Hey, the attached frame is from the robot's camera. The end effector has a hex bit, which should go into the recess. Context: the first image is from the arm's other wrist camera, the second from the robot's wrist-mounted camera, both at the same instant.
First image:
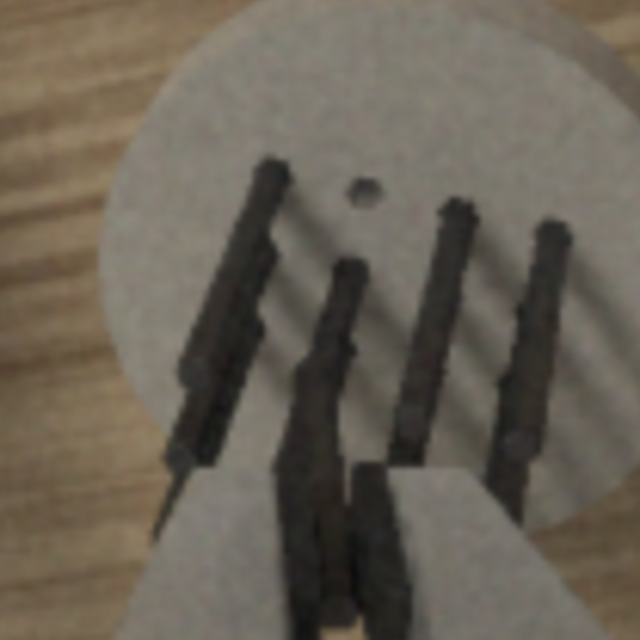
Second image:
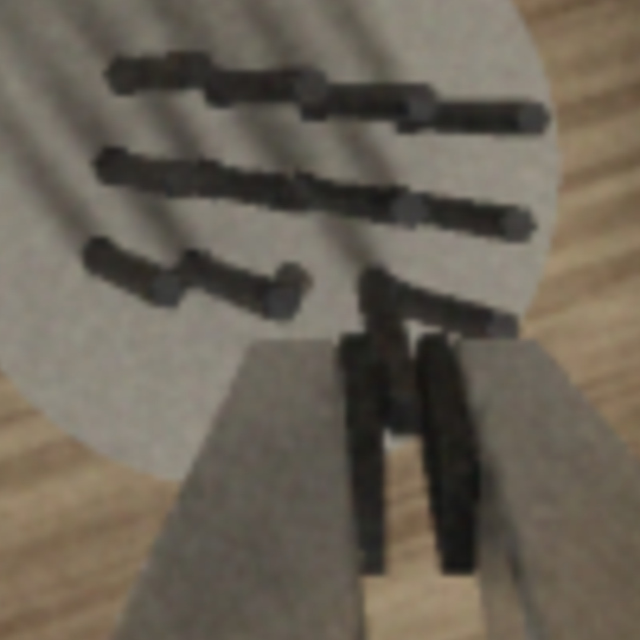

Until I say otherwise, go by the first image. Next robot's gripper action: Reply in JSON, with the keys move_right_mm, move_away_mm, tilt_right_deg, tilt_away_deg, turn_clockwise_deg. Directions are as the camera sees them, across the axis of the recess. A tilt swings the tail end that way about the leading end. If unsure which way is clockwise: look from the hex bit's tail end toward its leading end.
{"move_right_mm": 0.0, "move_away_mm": -2.2, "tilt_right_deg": -9, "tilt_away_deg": 10, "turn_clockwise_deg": 9}
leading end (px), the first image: (311, 371)
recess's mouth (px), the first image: (366, 195)
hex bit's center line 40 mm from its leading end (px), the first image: (337, 593)
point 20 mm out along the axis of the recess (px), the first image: (336, 293)
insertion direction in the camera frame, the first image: [0.21, -0.55, 0.81]
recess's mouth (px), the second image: (291, 281)
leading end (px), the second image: (375, 282)
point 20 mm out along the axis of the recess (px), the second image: (339, 298)
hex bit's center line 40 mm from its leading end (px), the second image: (402, 406)
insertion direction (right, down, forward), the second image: [-0.17, -0.12, 0.98]
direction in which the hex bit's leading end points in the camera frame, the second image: [0.02, -0.25, 0.97]
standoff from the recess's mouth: 30.4 mm
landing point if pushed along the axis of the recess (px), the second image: (297, 259)
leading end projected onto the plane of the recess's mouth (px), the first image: (360, 215)
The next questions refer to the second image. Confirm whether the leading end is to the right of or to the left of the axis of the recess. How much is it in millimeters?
right, 0.5 mm
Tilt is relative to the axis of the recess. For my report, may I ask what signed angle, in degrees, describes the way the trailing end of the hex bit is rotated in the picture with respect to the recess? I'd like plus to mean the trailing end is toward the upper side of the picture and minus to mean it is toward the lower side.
-8°
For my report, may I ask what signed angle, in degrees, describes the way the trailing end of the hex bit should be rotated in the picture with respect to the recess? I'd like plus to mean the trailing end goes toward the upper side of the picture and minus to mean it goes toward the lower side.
+8°
